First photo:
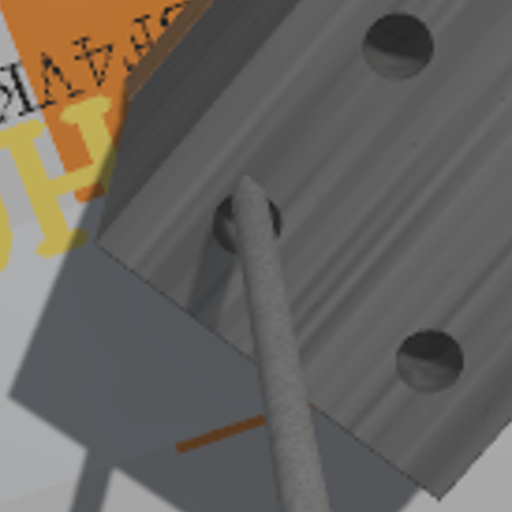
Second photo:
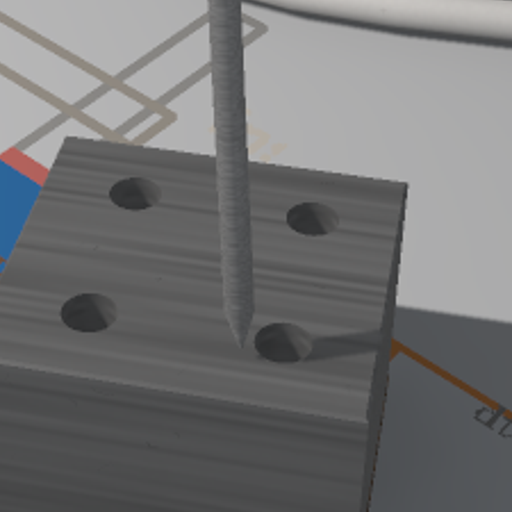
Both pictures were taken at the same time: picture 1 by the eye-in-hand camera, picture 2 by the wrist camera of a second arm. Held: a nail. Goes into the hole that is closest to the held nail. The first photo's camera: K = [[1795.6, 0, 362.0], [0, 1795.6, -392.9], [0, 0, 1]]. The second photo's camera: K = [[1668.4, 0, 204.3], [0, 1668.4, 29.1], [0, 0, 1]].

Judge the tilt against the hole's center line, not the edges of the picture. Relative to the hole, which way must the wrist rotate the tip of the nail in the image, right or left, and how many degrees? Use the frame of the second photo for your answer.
Left, 4 degrees
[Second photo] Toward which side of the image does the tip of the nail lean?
Right
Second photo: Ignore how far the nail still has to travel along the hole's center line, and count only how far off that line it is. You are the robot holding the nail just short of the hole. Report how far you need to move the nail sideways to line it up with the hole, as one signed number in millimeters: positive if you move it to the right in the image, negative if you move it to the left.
+3.7 mm
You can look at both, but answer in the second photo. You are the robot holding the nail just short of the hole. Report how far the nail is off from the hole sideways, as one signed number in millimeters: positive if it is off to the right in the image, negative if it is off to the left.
-3.7 mm
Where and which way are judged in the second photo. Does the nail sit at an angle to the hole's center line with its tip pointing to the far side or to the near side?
near side
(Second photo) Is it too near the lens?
Yes
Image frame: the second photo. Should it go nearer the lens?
No
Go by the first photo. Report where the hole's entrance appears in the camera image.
[246, 223]
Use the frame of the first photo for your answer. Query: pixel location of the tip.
[245, 177]
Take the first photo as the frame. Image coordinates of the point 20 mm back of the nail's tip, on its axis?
[270, 317]
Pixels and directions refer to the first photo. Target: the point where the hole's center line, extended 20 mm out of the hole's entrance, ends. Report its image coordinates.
[234, 376]
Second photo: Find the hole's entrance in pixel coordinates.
[283, 342]
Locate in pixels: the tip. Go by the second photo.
[241, 346]
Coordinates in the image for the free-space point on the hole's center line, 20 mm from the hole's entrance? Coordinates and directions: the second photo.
[294, 160]
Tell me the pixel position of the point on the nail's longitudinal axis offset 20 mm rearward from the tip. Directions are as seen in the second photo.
[231, 148]
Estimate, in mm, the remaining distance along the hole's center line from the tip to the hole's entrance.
1.4 mm
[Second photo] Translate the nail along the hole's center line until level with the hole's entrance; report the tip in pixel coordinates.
[240, 358]
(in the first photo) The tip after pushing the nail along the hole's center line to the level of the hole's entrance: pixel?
[245, 168]
